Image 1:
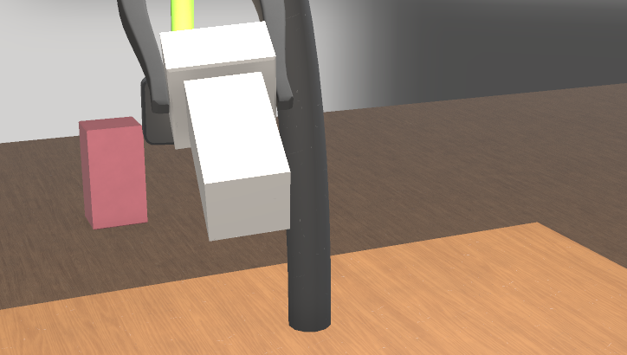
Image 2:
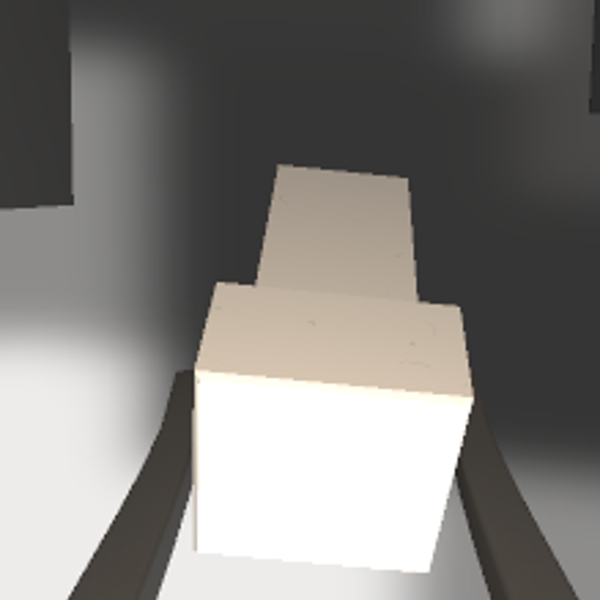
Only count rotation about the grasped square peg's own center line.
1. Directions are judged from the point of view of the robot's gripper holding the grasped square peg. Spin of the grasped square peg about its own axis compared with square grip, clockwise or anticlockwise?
clockwise
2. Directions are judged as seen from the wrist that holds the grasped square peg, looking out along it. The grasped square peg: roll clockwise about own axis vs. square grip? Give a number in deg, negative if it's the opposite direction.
6
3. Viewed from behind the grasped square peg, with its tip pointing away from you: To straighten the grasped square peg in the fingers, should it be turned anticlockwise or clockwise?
anticlockwise
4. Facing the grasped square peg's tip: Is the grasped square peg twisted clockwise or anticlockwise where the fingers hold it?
anticlockwise
